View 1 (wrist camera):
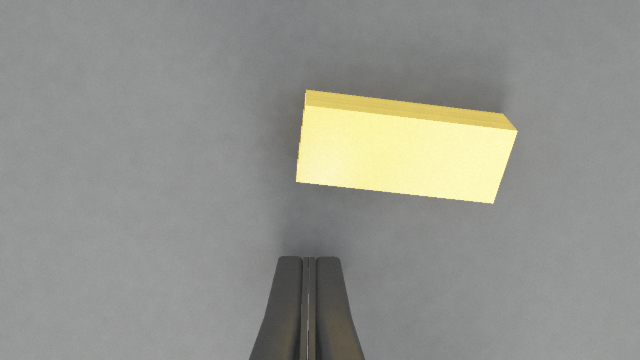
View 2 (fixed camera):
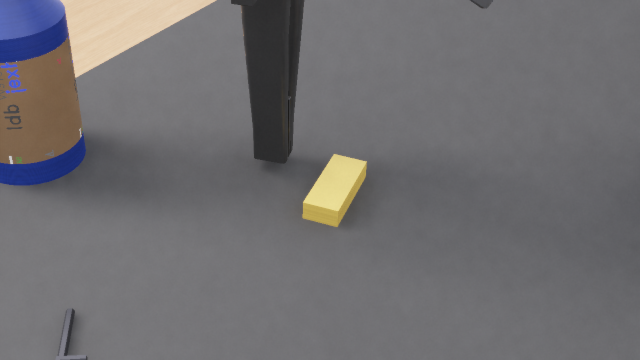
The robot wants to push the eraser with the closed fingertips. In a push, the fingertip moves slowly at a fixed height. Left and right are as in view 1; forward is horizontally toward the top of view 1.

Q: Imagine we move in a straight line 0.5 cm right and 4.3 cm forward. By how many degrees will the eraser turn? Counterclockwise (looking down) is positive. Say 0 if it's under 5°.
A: -32
